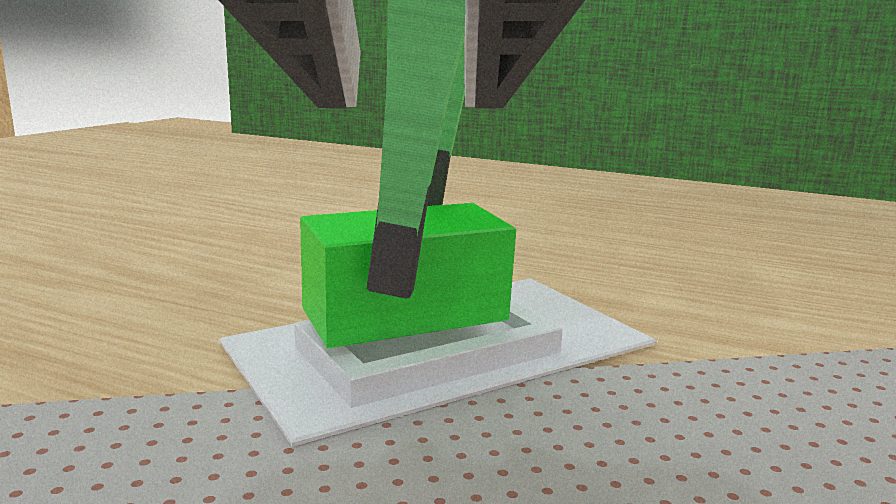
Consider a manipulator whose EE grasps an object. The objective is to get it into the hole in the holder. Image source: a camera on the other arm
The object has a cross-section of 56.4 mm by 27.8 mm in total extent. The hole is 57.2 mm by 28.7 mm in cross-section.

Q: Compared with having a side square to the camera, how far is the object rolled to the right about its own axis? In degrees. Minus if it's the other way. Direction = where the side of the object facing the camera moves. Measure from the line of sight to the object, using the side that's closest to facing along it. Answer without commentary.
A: +22
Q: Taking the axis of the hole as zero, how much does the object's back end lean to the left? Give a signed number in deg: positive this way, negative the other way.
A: -1
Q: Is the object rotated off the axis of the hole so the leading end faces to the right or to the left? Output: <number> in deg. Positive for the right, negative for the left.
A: -1
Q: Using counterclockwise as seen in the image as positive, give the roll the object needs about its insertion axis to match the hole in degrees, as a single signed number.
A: 7
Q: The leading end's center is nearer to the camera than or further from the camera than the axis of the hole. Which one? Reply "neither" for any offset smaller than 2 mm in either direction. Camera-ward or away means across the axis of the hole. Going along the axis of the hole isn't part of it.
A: neither
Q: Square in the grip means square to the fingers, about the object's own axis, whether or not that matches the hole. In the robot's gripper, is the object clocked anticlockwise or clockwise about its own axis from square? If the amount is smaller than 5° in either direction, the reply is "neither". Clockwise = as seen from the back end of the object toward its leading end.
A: Anticlockwise
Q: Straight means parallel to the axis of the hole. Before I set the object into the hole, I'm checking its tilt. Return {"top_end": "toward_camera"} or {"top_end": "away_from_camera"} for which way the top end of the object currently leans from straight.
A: {"top_end": "toward_camera"}
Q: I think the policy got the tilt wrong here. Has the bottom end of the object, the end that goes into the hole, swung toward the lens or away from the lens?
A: away
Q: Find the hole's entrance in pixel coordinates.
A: (429, 325)
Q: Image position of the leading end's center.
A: (405, 315)
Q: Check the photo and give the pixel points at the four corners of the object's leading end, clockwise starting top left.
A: (304, 310), (468, 288), (506, 320), (328, 348)
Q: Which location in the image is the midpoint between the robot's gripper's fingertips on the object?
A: (405, 264)
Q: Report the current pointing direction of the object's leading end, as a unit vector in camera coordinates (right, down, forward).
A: [-0.05, 0.94, 0.33]
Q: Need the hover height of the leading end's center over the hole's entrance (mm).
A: 3.3
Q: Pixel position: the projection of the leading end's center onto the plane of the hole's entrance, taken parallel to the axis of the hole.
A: (405, 325)
